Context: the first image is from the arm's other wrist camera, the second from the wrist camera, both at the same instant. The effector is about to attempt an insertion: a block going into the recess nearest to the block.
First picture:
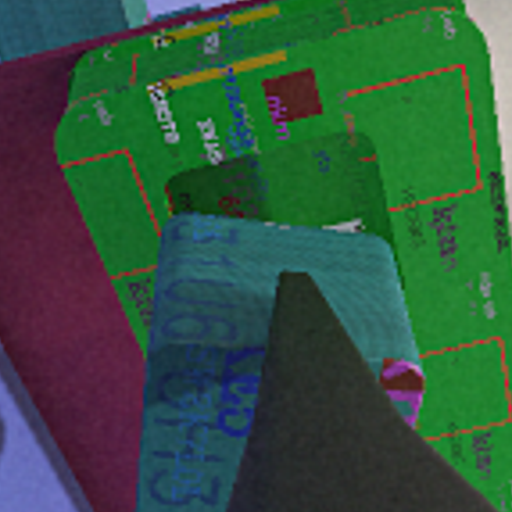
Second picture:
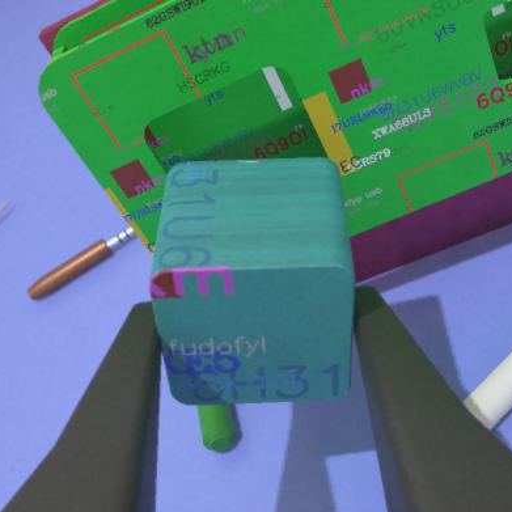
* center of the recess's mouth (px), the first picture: [289, 243]
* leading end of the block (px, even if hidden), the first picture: [266, 322]
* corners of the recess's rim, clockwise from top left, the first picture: [156, 177], [370, 124], [407, 301], [219, 346]
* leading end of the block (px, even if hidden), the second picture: [257, 229]
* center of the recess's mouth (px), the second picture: [244, 159]
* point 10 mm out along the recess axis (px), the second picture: [245, 182]
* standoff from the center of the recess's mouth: 21.7 mm
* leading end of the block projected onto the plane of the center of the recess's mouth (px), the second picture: [253, 176]
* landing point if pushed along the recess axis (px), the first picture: [261, 249]
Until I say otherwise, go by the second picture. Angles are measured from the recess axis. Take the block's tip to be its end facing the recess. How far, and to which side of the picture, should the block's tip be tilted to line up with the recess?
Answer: 3° to the left
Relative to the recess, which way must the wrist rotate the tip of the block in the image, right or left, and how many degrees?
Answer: Left, 3 degrees
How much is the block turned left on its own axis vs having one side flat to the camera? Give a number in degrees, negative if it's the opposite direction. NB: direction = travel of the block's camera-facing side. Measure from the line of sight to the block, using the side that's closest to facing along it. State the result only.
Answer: 3
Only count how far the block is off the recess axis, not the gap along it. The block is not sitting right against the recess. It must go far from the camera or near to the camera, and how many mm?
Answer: Near to the camera, by 4.7 mm.
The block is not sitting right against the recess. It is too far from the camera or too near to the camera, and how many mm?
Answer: Too far from the camera, by 4.7 mm.
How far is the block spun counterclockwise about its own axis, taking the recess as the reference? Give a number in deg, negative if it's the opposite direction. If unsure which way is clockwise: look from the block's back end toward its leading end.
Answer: -22
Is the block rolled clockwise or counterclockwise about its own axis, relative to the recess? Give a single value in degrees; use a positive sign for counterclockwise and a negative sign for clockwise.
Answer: -22
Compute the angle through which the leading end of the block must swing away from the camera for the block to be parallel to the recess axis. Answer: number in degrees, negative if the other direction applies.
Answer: 1
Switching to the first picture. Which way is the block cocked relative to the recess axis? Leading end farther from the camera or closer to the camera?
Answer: farther
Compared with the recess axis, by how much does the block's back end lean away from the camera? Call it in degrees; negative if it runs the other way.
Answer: -3
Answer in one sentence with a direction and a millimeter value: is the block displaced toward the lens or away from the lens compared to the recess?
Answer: It is displaced 0.7 mm away from the lens.
